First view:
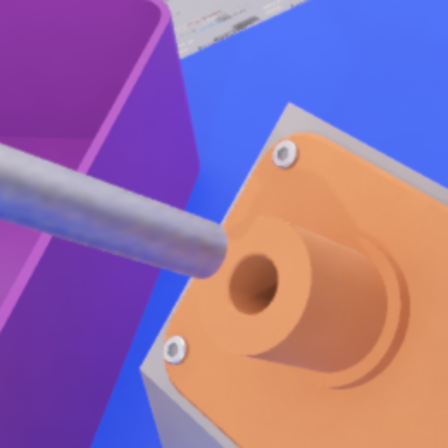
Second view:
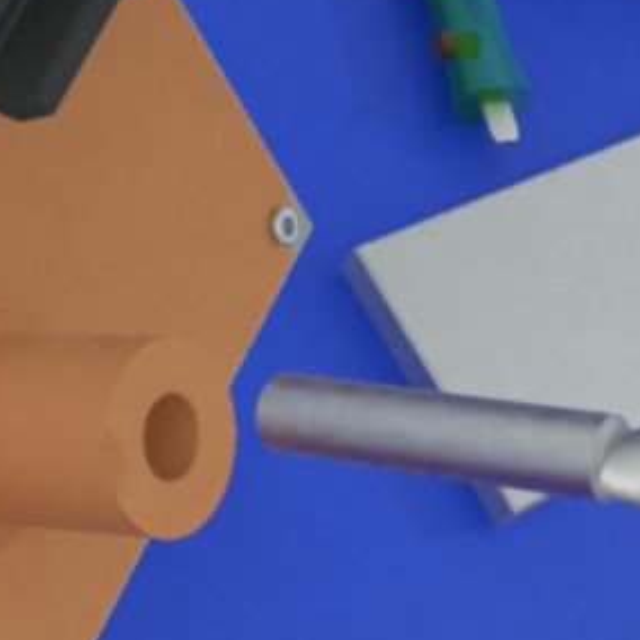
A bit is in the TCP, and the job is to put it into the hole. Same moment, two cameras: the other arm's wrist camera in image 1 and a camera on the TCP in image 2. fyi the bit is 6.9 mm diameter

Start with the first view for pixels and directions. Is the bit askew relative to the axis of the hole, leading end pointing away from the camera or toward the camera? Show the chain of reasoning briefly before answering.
If it were straight, the bit would be seen about 42° from end-on
It's seen about 47° from end-on
Its back end leans 47 - 42 = 5° away from the camera, so its leading end points toward the camera
Final answer: Toward
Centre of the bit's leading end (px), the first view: (210, 251)
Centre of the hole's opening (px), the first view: (252, 284)
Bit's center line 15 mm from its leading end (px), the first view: (112, 219)
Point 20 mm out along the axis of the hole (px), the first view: (144, 250)
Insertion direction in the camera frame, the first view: [0.55, 0.26, 0.79]
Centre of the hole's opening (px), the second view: (173, 438)
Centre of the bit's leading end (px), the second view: (275, 411)
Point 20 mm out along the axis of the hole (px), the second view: (361, 448)
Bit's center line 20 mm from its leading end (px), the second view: (474, 439)
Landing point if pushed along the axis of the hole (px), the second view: (166, 406)
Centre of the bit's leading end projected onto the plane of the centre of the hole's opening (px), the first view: (269, 271)
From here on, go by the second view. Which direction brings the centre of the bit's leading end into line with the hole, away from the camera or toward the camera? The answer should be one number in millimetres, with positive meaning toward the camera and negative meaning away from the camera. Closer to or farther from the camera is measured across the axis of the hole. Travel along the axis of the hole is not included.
-1.2
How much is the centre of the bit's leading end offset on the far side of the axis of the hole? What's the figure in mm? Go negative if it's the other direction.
-1.2
